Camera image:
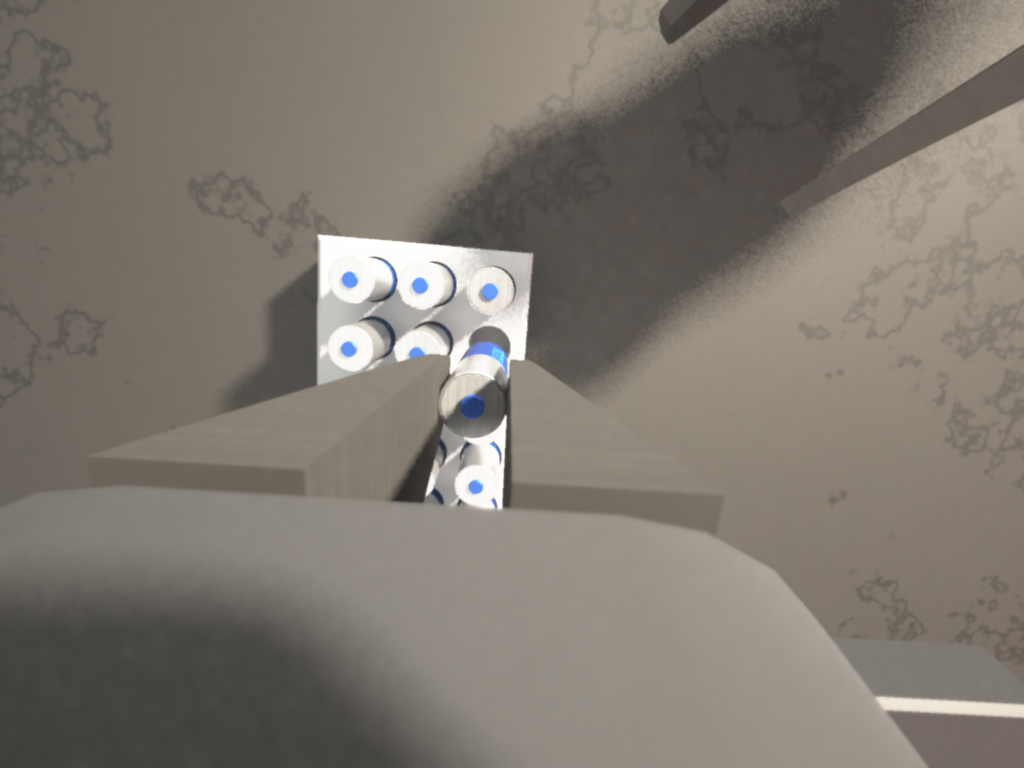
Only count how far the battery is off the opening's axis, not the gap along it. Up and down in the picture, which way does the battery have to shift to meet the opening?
Up
